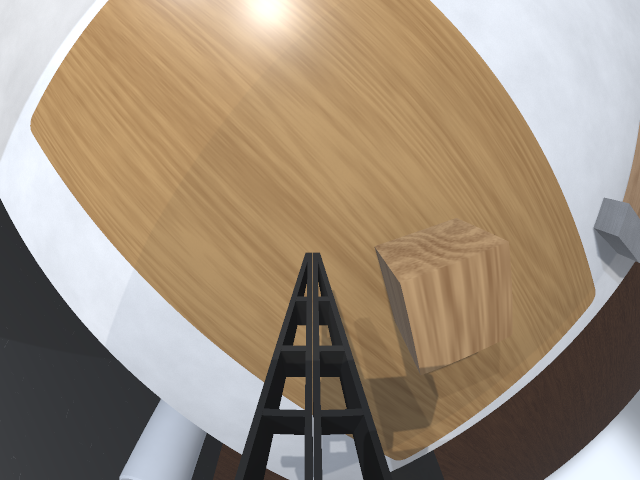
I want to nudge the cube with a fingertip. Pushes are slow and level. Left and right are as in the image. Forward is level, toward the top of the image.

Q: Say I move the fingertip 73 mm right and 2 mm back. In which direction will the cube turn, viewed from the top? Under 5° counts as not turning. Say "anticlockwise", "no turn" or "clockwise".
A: clockwise

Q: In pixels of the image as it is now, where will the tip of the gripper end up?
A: (469, 261)

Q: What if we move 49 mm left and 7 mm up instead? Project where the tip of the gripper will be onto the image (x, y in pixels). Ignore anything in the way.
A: (194, 265)

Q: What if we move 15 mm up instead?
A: (312, 273)
